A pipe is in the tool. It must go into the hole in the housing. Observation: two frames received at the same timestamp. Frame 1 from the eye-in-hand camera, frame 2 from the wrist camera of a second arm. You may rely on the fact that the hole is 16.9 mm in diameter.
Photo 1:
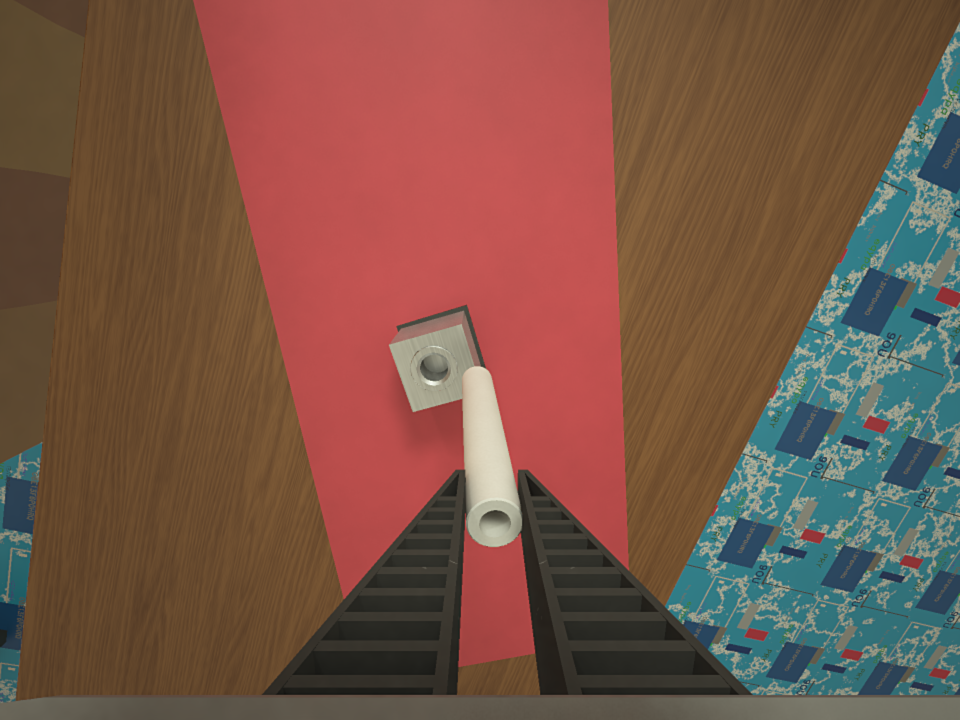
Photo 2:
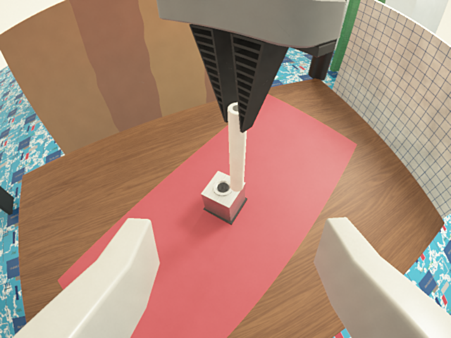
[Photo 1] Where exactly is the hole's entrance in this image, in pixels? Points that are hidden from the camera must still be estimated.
[433, 369]

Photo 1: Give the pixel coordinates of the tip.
[476, 380]

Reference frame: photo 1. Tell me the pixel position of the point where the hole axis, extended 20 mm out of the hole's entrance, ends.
[430, 380]

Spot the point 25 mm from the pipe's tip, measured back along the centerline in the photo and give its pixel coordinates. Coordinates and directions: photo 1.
[479, 397]

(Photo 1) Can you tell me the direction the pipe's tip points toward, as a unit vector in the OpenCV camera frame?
[-0.05, -0.29, 0.96]

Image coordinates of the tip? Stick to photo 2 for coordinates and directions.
[236, 186]

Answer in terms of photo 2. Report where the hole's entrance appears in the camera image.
[222, 186]

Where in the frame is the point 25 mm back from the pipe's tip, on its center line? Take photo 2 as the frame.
[237, 174]

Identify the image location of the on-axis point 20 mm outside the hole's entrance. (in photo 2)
[221, 178]

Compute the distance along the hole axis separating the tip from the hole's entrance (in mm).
26

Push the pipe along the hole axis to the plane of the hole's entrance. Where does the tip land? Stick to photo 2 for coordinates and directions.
[237, 197]

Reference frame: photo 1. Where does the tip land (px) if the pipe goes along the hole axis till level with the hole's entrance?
[477, 366]

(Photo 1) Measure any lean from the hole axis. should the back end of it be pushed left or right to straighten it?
left

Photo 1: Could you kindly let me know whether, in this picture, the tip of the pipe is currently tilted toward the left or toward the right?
The tip is tilted toward the left.

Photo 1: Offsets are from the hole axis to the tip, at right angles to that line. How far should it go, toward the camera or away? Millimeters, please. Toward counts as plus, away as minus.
-7 mm

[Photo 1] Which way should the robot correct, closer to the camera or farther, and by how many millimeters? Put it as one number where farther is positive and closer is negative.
+7 mm

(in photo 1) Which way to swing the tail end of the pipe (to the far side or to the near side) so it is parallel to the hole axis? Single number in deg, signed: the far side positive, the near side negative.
1

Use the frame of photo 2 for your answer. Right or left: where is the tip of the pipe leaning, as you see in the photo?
left

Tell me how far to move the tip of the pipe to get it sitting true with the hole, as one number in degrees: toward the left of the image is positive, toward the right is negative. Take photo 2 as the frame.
-2°
